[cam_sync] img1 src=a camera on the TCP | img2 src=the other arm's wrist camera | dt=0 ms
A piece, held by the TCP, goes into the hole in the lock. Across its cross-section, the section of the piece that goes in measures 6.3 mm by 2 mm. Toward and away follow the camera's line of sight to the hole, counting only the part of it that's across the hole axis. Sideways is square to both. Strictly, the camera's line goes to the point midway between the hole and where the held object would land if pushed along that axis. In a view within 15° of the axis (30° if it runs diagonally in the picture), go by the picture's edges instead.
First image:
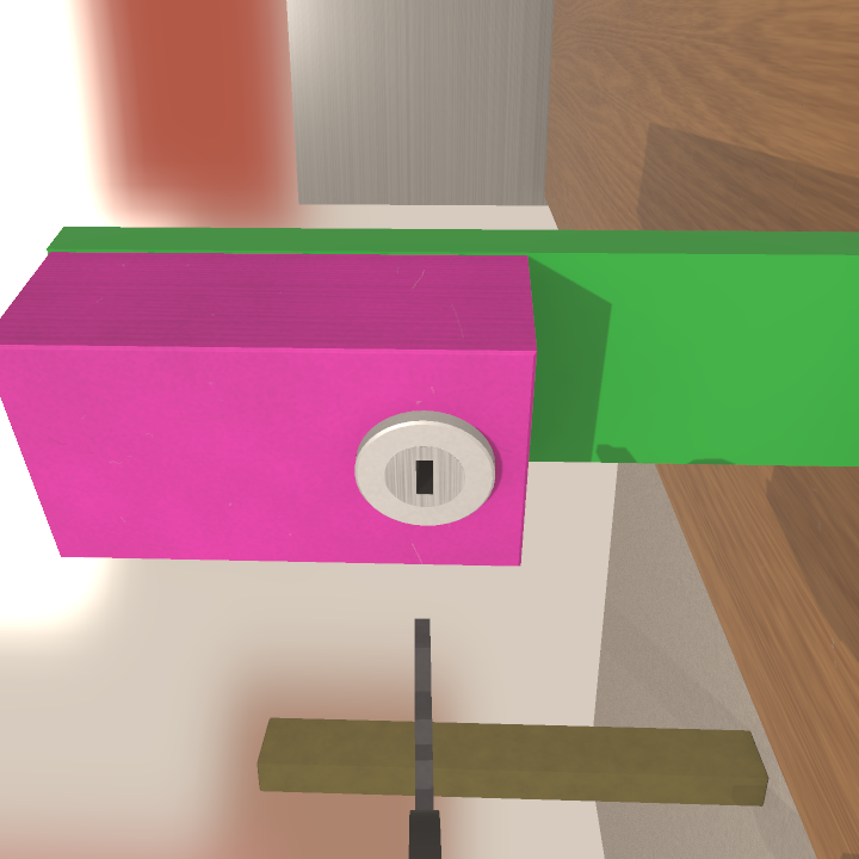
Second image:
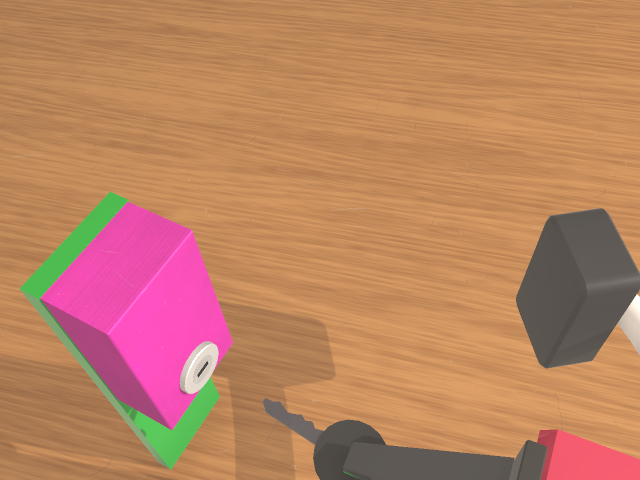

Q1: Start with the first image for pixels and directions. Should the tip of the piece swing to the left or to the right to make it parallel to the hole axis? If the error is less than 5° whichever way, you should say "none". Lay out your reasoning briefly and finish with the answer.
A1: Tip at (422, 622)
20 mm back along its center line: (424, 775)
If it were straight, that would be at (414, 767)
The difference has a component of 10.2 px to the right
At about 9.08 px/mm, that's 10.2 / 9.08 = 1.1 mm
Its rear end leans asin(1.1 / 20) = 3° that way, so its tip points to the left
So: none

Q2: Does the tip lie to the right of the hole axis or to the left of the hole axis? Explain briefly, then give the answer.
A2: Tip at (422, 622), hole at (424, 477)
Gap along the axis ≈ 28.0 mm
Pushed straight in, it lands at (430, 474)
Its miss has a component of 5.4 px to the right
Scale that way ≈ 6.63 px/mm
Offset = 5.4 / 6.63 = 0.8 mm
So: Right

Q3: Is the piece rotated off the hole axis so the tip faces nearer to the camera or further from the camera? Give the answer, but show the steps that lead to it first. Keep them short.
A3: If it were straight, the piece would be seen about 51° from end-on
It's seen about 55° from end-on
Its rear end leans 55 - 51 = 4° further from the camera, so its tip points nearer to the camera
So: Nearer
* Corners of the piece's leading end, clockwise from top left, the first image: (414, 618), (430, 618), (430, 627), (414, 627)
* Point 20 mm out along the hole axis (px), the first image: (418, 577)
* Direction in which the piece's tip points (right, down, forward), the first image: [-0.01, -0.68, 0.73]
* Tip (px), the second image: (264, 400)
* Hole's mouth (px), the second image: (202, 369)
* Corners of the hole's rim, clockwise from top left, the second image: (207, 360), (208, 363), (198, 377), (196, 375)
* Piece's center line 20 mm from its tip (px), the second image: (308, 429)
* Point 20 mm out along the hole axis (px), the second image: (245, 391)
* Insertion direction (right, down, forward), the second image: [-0.87, -0.36, 0.34]
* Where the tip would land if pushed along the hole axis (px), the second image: (203, 369)

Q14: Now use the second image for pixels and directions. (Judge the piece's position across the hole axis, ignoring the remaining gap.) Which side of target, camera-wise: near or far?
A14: Far.

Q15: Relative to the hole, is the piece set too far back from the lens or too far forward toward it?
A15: Too far back from the lens, 1.0 mm.

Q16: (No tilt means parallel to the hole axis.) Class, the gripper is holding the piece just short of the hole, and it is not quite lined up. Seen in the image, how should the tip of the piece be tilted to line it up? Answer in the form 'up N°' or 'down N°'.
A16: down 5°

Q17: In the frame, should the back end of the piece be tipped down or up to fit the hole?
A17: up
